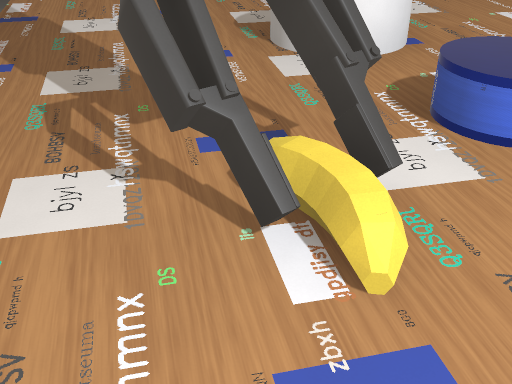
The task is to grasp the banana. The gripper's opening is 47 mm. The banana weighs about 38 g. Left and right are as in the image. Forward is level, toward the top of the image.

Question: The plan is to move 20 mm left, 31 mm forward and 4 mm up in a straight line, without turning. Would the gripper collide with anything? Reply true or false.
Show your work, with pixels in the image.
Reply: Path of the gripper's tip: (335, 193) to (282, 149)
Height above the table: 11 mm to 15 mm
Nothing is in the way.
Answer: false
